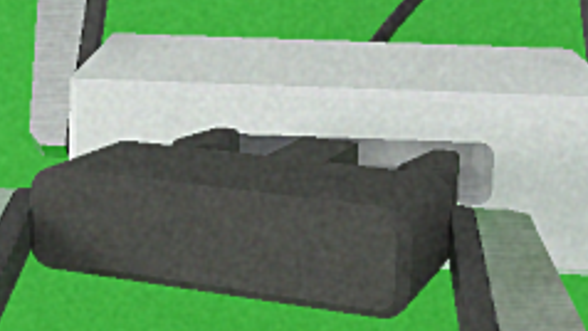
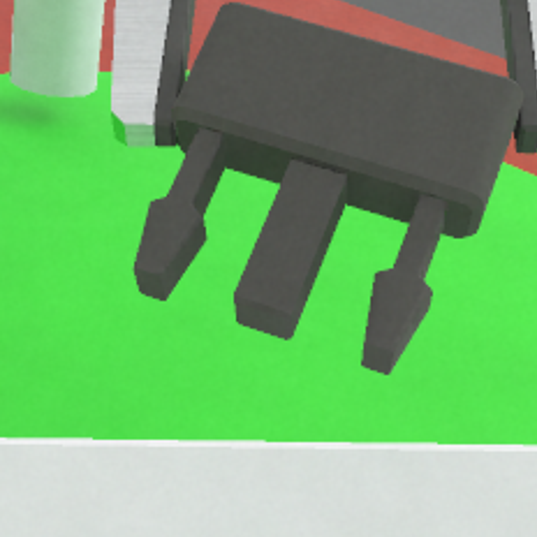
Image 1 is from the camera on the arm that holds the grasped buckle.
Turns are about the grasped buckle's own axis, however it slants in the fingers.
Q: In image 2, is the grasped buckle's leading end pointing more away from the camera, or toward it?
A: Toward
